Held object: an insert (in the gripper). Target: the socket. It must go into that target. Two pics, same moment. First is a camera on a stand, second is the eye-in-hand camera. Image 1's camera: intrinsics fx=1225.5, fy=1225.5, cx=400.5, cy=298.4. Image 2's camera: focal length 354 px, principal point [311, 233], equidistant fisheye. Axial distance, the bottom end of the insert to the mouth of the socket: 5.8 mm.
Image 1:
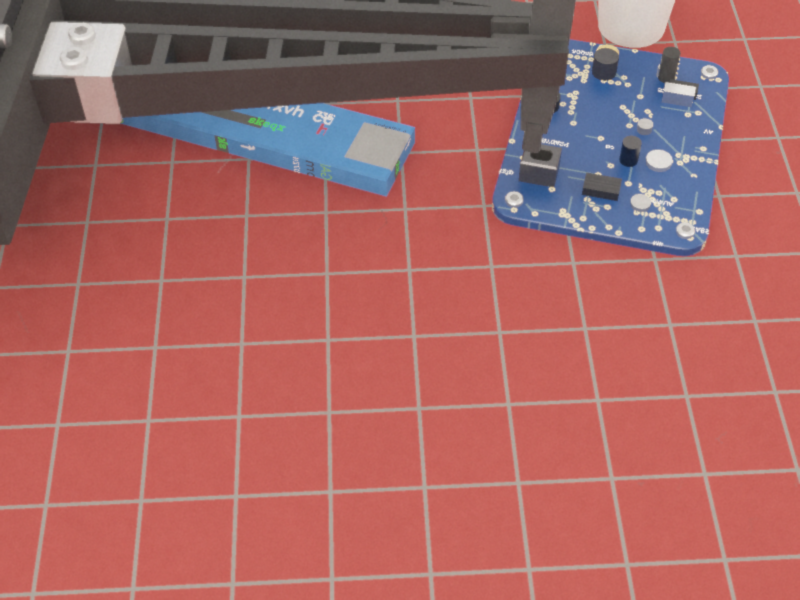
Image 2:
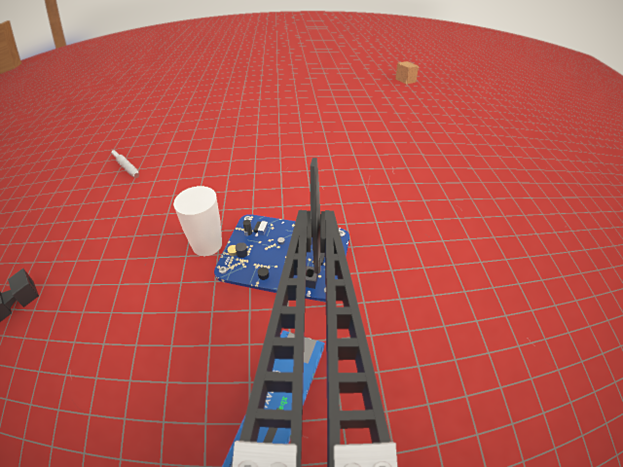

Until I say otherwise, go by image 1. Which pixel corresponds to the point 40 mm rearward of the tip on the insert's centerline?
[552, 10]
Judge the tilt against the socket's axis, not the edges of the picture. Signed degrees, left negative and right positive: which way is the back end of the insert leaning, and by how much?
+2°
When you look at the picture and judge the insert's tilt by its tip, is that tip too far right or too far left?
The tip is too far left.
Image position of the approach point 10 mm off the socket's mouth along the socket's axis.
[544, 124]
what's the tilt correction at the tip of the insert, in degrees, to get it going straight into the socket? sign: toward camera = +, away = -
-3°
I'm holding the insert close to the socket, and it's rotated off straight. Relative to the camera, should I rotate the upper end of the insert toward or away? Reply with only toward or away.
toward
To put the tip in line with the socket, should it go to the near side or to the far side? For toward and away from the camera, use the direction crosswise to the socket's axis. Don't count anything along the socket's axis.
far side
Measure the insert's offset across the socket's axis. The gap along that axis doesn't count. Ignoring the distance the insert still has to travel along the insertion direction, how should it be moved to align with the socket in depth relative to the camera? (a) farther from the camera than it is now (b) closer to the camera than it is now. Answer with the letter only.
a
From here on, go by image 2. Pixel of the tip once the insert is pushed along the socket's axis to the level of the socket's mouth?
[317, 277]
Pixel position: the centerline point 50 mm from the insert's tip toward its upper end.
[314, 188]
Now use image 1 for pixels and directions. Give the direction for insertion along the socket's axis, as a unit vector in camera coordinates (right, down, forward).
[0.01, 0.62, 0.79]
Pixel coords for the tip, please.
[531, 148]
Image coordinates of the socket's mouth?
[541, 154]
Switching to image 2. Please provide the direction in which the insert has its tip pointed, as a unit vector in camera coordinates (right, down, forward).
[0.03, 0.73, 0.68]
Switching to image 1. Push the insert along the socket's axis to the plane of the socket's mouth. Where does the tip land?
[529, 164]
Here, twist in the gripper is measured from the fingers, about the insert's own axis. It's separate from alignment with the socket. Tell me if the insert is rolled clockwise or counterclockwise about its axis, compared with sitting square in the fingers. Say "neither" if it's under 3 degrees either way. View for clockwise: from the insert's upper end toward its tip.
clockwise
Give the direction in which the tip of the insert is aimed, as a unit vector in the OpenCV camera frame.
[-0.04, 0.65, 0.76]
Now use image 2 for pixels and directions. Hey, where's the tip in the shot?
[317, 270]
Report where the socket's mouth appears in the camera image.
[309, 272]
